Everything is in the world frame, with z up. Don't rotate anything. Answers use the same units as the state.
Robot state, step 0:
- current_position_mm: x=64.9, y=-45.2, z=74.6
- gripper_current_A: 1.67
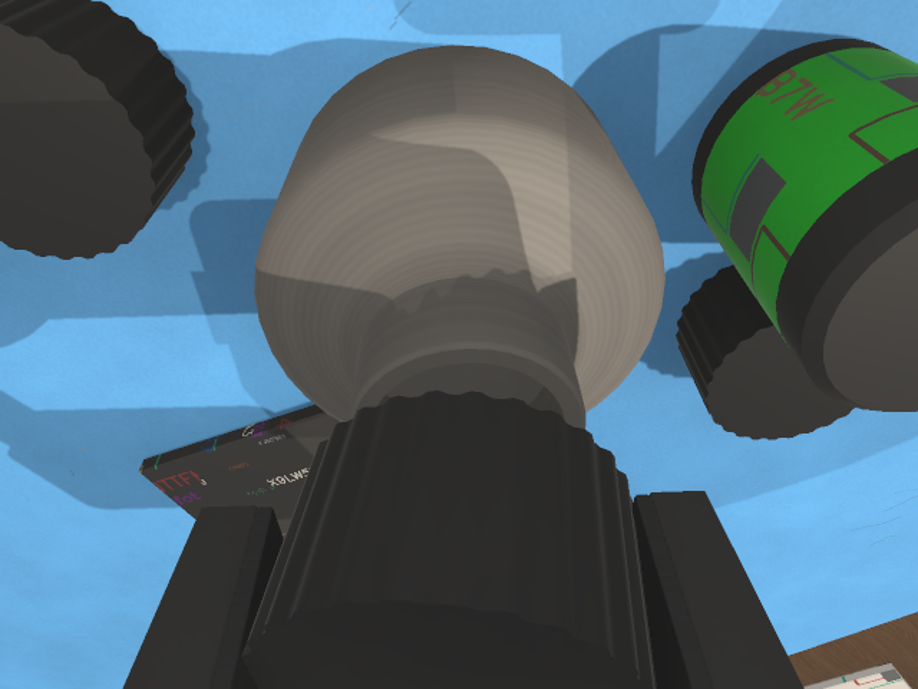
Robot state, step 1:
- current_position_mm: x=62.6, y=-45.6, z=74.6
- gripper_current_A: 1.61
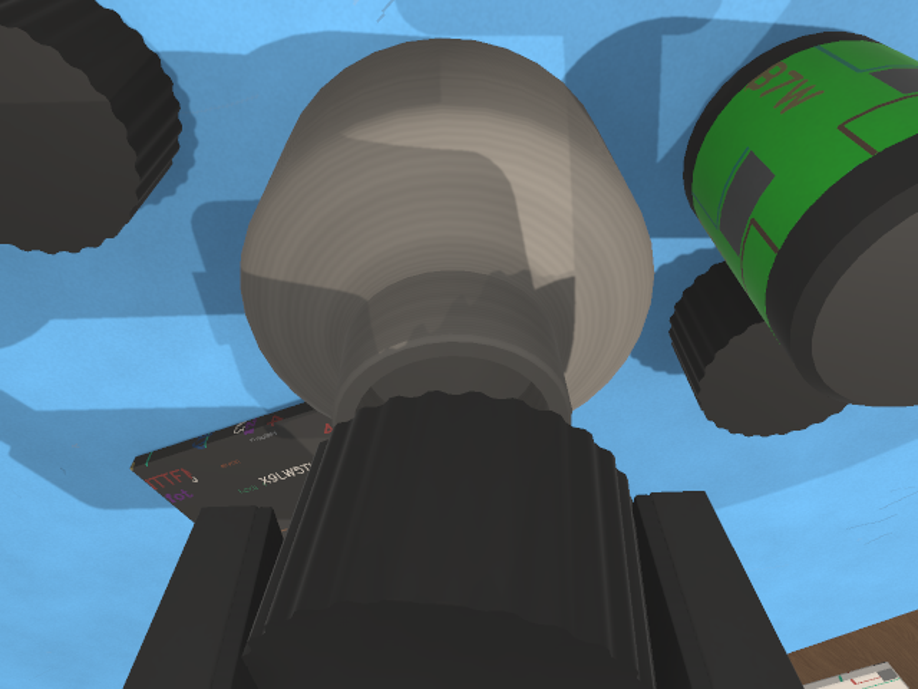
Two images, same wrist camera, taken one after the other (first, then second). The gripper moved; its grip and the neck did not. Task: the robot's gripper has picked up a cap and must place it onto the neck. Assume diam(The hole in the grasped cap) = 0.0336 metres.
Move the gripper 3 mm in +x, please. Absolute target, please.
x=65.6, y=-45.6, z=74.6
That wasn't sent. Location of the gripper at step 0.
x=64.9, y=-45.2, z=74.6
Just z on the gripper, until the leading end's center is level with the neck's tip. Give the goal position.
x=62.6, y=-45.6, z=62.5
